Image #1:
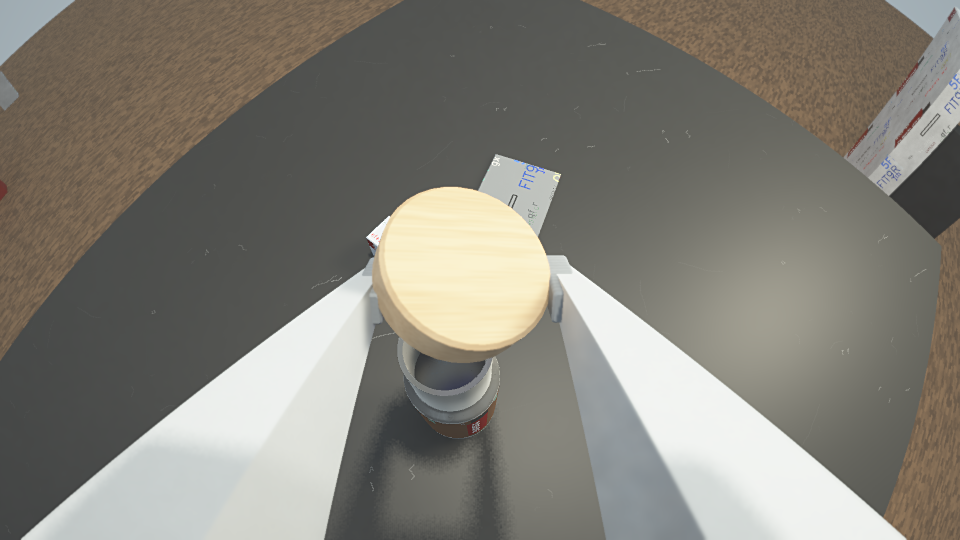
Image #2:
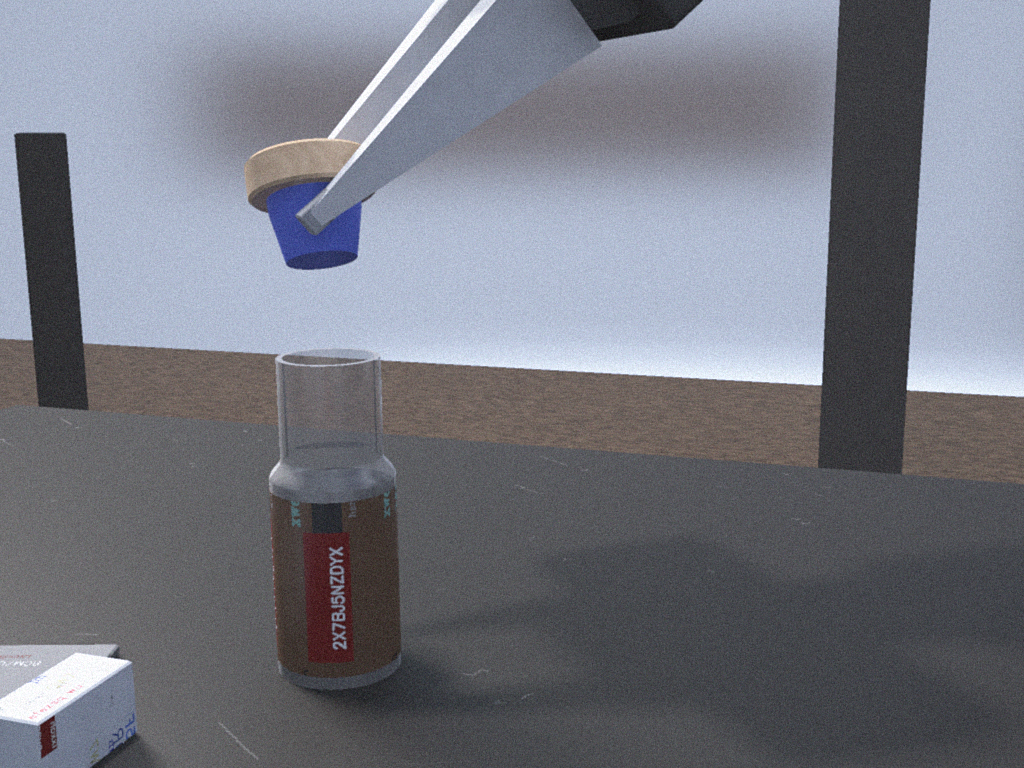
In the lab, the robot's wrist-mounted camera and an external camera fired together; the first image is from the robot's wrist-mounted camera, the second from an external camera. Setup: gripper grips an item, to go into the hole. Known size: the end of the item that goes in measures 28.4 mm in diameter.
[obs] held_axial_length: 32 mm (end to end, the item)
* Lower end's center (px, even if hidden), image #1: (432, 312)
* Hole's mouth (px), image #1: (445, 348)
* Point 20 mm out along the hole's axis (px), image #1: (440, 328)
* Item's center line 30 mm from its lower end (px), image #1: (468, 264)
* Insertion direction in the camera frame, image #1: [0.00, 0.45, 0.89]
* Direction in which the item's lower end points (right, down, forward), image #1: [-0.35, 0.43, 0.83]
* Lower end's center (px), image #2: (322, 260)
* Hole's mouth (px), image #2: (328, 356)
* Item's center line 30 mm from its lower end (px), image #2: (309, 166)
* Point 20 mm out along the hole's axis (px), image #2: (325, 292)
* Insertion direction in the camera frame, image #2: [0.01, 0.98, 0.20]
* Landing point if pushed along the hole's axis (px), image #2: (325, 357)
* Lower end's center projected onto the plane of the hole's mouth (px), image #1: (440, 345)

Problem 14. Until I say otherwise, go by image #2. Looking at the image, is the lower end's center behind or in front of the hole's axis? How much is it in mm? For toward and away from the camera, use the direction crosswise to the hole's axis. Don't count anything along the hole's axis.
In front, 1.6 mm

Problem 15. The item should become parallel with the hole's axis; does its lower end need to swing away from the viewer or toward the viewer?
Away

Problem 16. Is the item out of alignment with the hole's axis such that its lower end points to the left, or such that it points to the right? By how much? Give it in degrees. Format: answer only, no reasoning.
Right, 5 degrees

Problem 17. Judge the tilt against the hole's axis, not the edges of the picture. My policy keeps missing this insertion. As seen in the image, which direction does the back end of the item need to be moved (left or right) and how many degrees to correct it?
Right, 5 degrees

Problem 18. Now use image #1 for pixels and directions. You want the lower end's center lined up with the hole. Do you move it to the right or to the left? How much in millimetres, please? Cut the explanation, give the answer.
Right, 1.1 mm

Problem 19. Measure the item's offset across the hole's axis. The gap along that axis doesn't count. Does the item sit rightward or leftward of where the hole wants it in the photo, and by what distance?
Leftward, 1.1 mm
